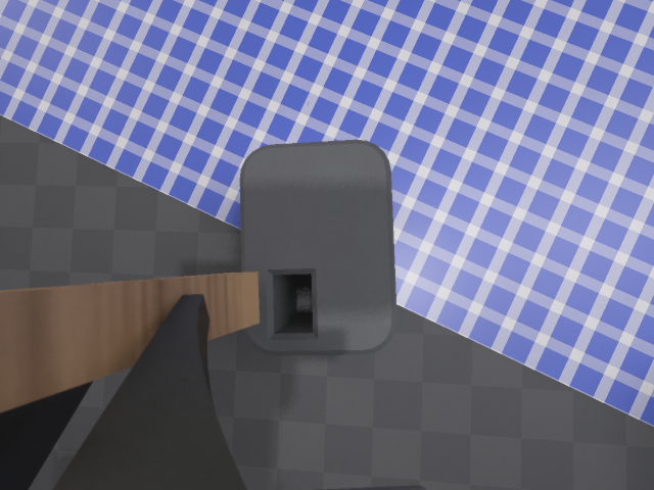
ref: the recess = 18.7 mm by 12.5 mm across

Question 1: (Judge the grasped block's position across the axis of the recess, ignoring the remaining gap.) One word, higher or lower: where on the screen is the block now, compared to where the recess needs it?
higher

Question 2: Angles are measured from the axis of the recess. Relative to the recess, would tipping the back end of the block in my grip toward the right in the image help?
Yes

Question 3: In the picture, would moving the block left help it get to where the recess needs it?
No
